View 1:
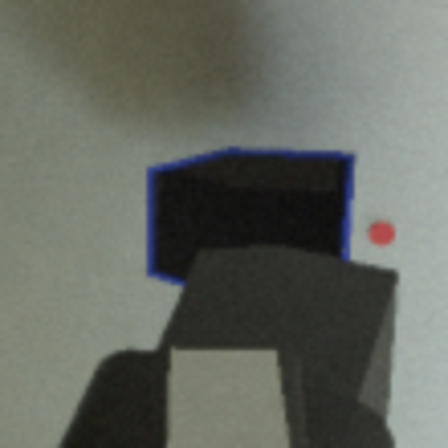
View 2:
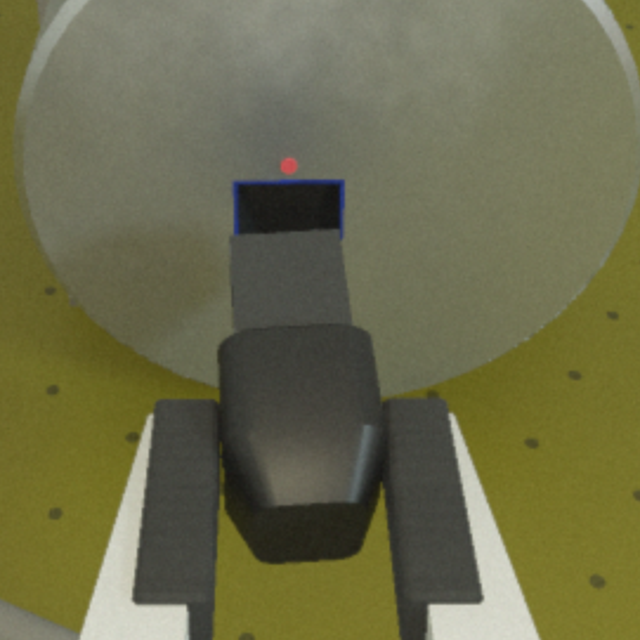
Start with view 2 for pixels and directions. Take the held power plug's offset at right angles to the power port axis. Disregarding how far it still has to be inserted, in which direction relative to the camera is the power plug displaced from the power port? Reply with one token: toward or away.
toward
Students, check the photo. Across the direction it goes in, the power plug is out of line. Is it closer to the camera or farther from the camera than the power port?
Closer
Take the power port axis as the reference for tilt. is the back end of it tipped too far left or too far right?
right
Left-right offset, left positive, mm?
0.9 mm
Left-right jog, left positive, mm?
-0.9 mm
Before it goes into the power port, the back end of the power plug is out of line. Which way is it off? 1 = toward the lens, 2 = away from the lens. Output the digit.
2
